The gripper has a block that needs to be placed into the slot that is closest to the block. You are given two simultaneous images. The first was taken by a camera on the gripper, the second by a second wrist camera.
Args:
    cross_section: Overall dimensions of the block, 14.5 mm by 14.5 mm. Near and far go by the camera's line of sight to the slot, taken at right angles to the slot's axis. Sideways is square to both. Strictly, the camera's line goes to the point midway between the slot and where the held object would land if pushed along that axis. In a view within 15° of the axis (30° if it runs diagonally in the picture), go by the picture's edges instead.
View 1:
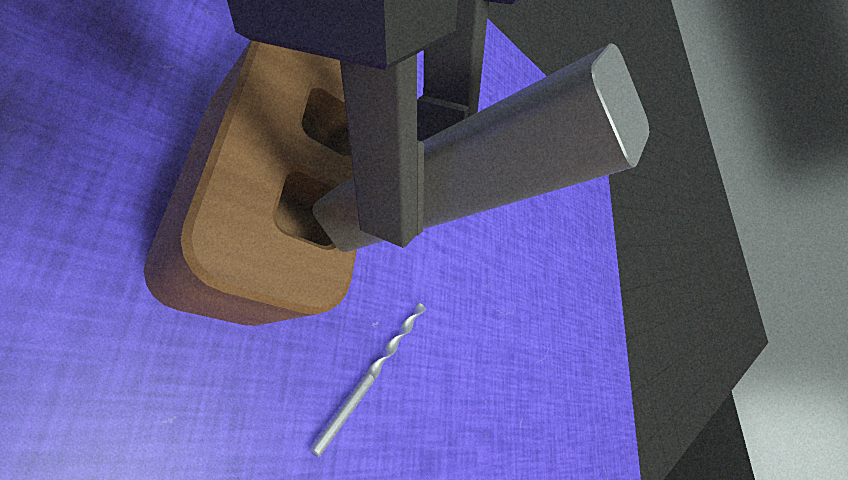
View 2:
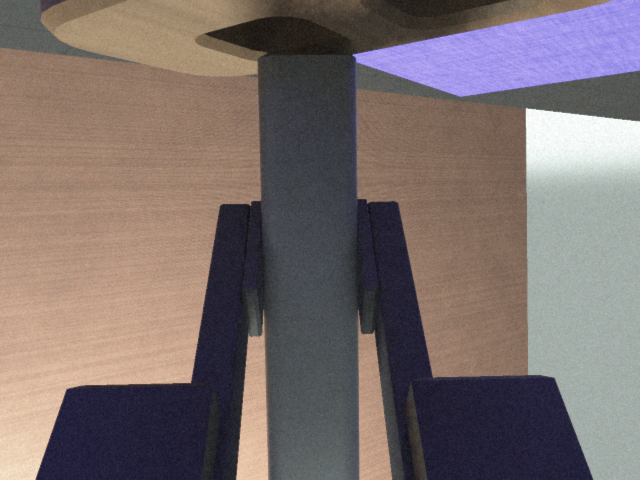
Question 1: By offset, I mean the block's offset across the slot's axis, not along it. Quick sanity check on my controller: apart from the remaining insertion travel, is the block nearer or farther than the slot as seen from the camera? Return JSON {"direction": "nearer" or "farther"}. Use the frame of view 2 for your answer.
{"direction": "farther"}
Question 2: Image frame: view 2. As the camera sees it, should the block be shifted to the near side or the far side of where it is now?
the near side
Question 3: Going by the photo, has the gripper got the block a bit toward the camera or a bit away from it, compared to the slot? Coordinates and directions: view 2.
A bit away from the camera, 6 mm.
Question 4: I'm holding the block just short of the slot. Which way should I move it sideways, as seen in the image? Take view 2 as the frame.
Left.
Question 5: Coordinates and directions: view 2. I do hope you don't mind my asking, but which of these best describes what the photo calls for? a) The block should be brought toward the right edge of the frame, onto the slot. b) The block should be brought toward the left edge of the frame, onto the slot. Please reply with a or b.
b
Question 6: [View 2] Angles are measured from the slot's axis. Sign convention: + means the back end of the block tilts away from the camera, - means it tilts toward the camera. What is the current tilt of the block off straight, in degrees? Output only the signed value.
+2
